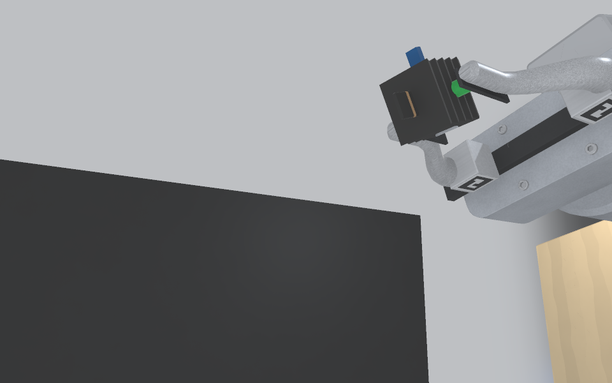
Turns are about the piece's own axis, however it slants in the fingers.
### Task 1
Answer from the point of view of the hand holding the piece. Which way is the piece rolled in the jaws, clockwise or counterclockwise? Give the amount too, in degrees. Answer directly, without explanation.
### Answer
11° counterclockwise
